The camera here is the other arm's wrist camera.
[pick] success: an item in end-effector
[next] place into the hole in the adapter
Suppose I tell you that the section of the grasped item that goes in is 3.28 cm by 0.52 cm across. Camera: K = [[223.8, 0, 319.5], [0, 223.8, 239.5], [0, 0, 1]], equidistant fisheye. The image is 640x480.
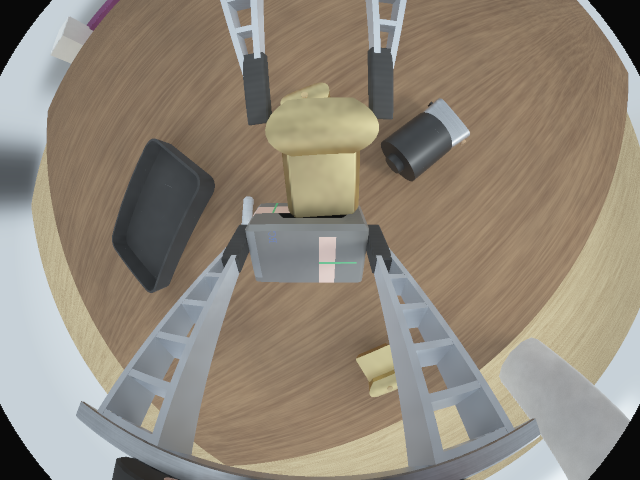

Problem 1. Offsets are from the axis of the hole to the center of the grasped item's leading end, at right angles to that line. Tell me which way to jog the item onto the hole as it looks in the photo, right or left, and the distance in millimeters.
Left, 5.1 millimeters

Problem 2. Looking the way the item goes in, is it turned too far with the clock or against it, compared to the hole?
Against it

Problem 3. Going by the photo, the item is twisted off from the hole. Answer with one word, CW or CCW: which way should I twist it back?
CW

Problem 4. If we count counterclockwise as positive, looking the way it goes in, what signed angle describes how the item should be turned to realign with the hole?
-3°

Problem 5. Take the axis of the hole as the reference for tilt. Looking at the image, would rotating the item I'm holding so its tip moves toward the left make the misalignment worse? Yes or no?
No

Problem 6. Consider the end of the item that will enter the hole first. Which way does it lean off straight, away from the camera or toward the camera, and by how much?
Away from the camera, 3°

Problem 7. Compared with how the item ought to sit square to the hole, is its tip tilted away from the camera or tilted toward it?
Away from the camera

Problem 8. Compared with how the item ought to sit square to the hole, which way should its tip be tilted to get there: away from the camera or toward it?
Toward it
